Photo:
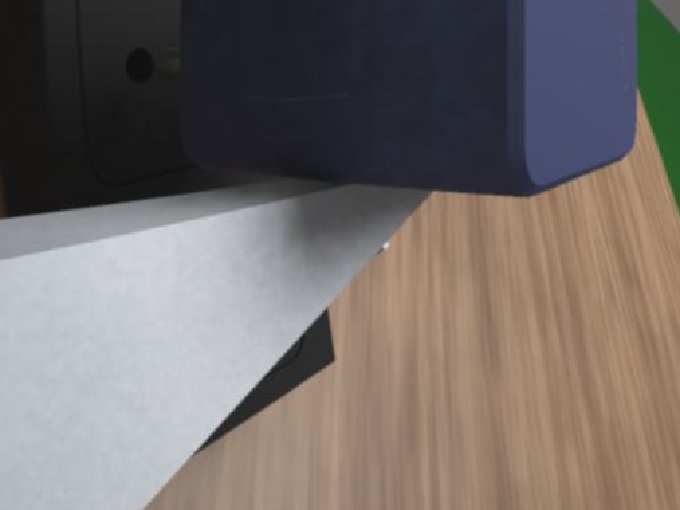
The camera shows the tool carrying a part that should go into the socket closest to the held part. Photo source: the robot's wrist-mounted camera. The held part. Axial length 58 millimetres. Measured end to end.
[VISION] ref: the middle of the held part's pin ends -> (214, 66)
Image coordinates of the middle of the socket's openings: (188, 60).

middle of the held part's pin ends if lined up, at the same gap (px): (213, 60)
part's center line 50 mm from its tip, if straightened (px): (528, 61)
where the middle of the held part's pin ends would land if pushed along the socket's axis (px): (188, 66)
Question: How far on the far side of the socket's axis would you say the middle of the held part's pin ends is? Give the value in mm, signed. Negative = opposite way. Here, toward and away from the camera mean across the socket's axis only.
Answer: 0.0
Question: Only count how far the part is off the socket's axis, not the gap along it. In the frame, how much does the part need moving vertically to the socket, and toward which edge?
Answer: 0.9 mm, toward the top edge
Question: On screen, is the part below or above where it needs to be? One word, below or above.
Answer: below
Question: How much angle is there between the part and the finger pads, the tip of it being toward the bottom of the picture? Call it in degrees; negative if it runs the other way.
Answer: 0
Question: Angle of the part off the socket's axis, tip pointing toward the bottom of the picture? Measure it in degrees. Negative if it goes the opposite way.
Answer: 0
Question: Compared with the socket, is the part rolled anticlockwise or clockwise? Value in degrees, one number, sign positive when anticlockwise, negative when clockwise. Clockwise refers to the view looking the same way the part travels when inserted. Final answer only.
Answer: -6
